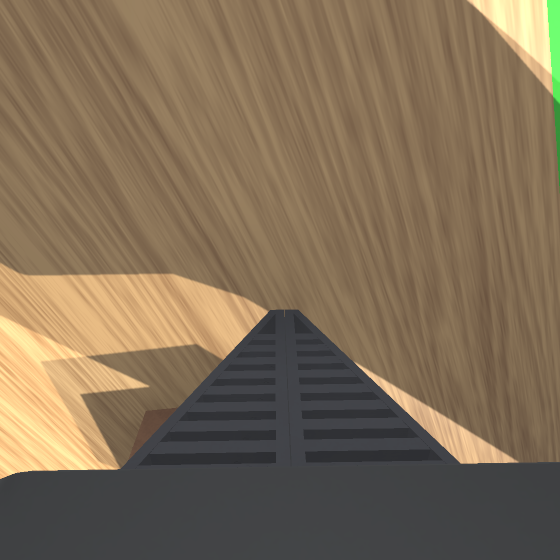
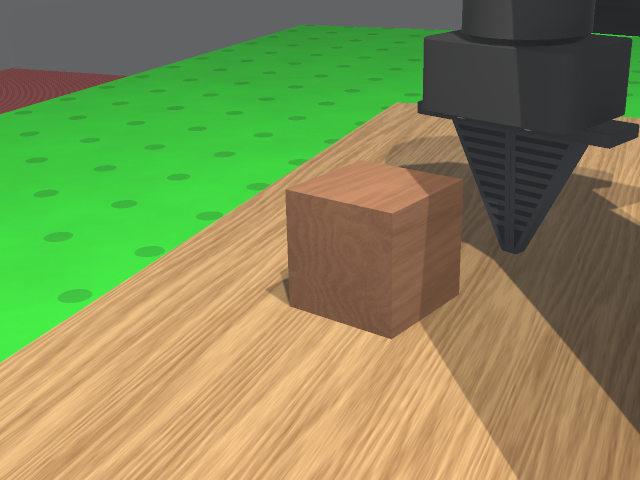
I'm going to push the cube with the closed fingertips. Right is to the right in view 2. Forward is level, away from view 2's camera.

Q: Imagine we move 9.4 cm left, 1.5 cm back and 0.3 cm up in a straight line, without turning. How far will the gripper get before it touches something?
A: About 4.3 cm
